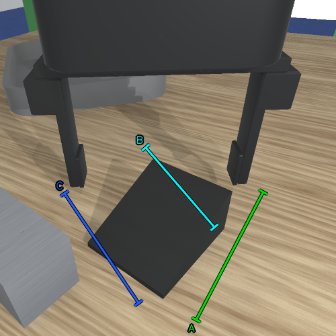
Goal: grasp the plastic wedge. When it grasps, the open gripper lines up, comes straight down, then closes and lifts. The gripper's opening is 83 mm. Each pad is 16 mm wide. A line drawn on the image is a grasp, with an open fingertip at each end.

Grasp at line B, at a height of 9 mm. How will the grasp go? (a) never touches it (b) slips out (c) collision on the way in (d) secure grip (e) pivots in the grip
c
